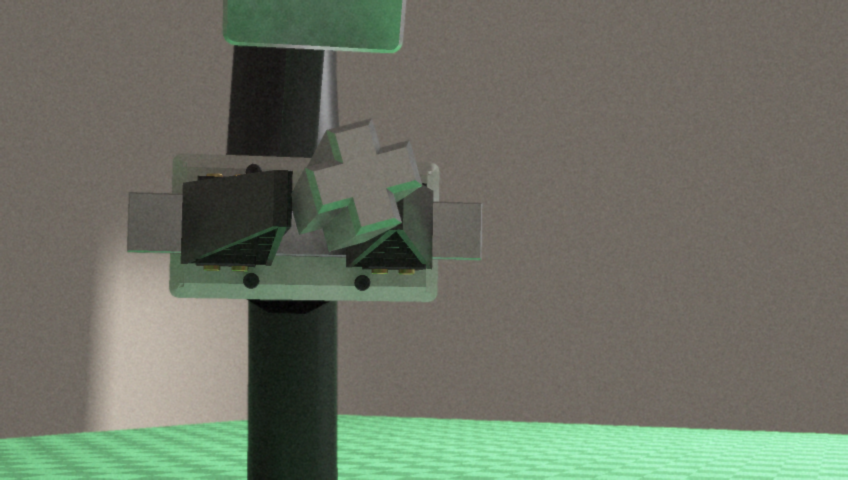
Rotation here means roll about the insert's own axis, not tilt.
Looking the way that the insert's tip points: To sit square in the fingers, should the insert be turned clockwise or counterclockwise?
Counterclockwise

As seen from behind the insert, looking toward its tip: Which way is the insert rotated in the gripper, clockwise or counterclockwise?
Clockwise
